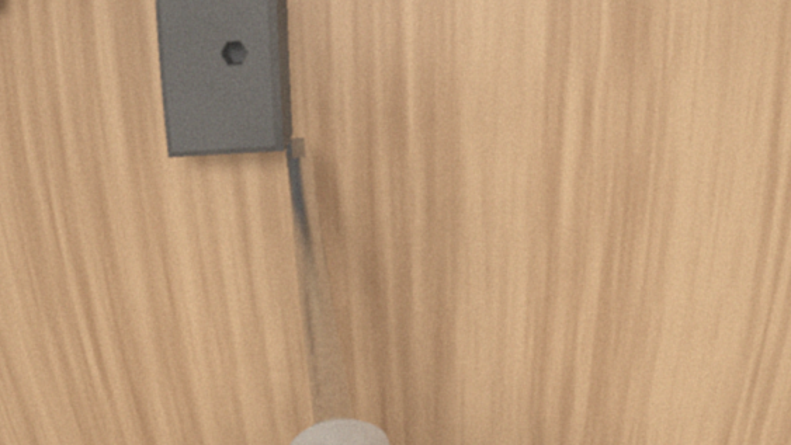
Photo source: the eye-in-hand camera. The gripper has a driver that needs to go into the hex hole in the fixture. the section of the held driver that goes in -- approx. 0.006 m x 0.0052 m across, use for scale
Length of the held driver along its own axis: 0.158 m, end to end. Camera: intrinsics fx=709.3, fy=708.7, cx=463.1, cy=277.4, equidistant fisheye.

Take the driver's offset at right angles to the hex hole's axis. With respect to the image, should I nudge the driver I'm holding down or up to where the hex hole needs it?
up
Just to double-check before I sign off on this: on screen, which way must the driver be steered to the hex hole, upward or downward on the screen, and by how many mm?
Upward, 23 mm
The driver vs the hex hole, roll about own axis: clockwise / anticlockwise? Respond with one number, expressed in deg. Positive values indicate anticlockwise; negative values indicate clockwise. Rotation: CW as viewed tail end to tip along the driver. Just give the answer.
0
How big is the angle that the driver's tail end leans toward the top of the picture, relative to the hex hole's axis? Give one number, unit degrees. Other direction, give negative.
-16
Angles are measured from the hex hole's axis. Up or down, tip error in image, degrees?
Up 16°
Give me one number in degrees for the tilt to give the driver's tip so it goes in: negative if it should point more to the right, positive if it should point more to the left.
-8°
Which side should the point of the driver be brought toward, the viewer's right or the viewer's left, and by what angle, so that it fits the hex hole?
The viewer's right, 8°
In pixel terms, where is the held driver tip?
(298, 146)
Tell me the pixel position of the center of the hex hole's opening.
(233, 53)
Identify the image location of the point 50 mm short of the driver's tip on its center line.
(313, 282)
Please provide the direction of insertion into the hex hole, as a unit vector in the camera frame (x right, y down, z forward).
[-0.11, -0.41, 0.90]
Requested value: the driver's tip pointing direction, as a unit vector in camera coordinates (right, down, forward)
[-0.24, -0.63, 0.73]
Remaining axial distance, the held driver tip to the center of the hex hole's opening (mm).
Can't tell exactly when looking along the axis: probably 0 to 8 mm. A side view would help.
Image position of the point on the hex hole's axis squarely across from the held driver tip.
(233, 53)
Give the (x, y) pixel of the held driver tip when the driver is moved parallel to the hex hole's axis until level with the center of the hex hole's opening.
(298, 145)
